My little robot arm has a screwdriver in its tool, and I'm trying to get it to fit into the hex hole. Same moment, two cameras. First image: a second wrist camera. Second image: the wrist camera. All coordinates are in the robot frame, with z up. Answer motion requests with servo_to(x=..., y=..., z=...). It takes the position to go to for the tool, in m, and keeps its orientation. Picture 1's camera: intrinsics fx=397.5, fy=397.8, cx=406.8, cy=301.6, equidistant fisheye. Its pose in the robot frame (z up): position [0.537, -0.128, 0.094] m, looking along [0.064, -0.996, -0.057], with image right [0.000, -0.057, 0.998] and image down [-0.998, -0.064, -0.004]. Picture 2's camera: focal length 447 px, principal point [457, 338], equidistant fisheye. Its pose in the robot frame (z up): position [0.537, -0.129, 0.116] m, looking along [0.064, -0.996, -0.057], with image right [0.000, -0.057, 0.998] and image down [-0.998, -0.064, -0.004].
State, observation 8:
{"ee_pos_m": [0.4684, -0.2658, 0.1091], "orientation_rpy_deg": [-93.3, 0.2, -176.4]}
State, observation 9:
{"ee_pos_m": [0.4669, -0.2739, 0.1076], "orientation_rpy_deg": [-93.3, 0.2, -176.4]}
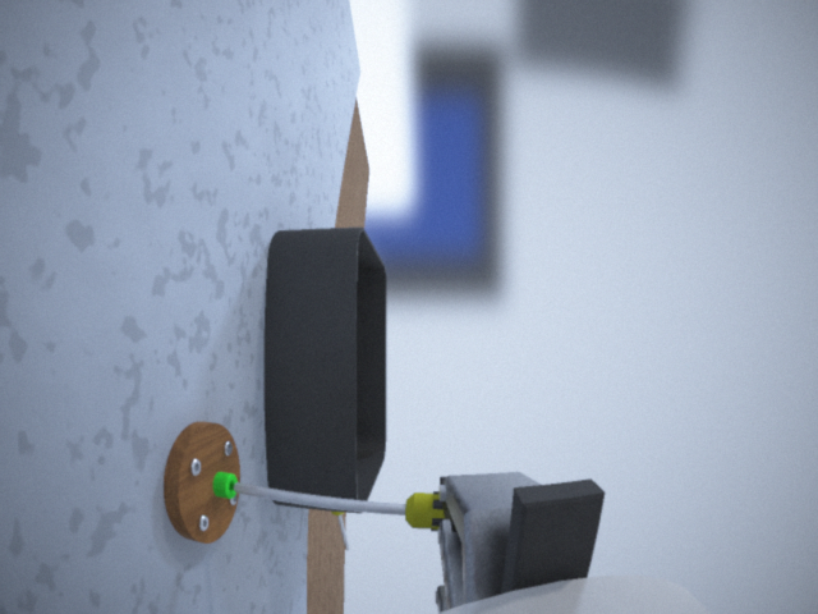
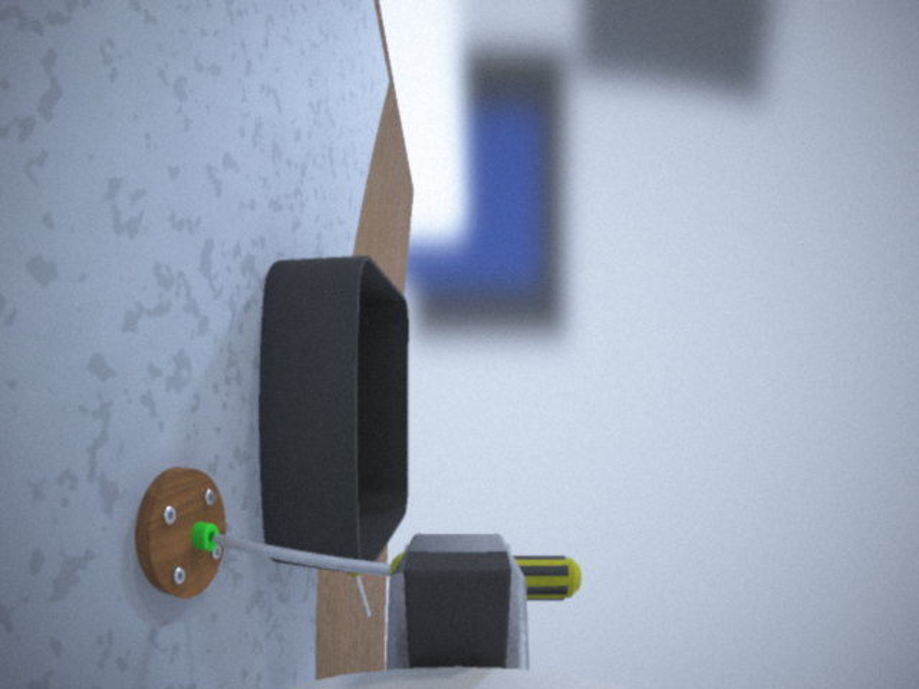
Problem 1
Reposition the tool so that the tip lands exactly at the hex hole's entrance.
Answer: servo_to(x=0.4670, y=-0.2739, z=0.1059)
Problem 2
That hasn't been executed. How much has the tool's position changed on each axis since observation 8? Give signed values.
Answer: [-0.0015, -0.0081, -0.0015]
